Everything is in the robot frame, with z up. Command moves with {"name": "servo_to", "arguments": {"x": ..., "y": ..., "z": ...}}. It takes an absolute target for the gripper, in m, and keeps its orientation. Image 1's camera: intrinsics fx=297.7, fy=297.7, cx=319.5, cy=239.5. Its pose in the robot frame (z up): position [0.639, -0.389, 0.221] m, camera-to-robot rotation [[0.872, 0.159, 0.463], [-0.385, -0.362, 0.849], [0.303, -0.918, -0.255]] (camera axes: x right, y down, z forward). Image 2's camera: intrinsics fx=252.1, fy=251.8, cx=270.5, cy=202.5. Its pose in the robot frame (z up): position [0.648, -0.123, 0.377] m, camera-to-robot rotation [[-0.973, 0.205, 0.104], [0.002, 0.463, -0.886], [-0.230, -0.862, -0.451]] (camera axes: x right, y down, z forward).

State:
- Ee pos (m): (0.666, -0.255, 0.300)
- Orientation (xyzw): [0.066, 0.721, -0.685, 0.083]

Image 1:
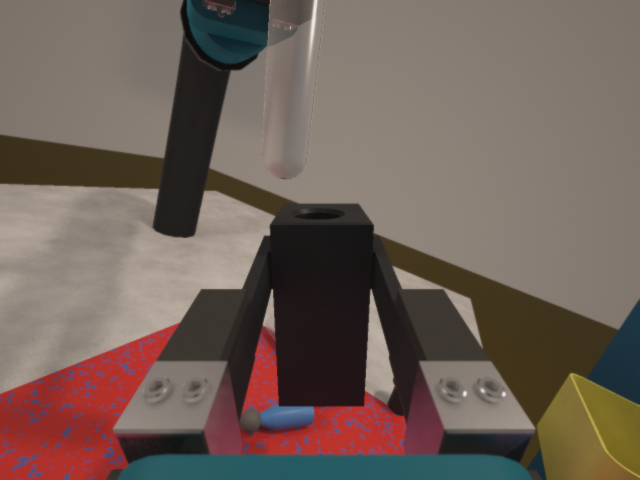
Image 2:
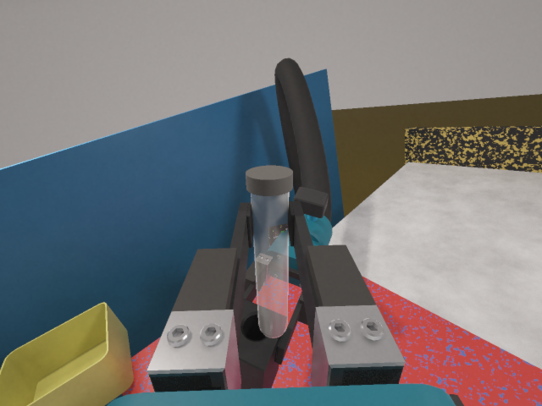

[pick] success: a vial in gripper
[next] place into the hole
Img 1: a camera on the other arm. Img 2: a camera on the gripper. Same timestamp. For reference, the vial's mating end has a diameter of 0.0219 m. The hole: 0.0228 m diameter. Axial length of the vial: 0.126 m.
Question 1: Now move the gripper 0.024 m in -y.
{"name": "servo_to", "arguments": {"x": 0.666, "y": -0.279, "z": 0.300}}
